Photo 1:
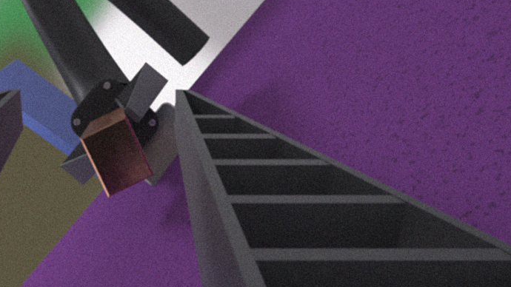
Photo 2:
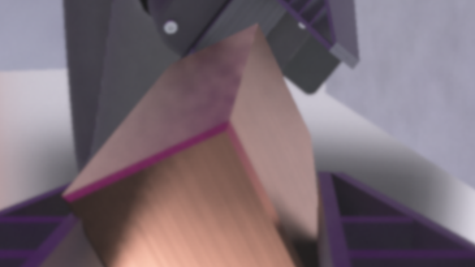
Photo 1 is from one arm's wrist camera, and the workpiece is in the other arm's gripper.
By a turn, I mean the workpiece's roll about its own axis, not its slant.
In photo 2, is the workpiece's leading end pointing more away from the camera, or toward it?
away
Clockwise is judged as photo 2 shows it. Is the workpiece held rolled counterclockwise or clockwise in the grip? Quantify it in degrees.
25 degrees counterclockwise
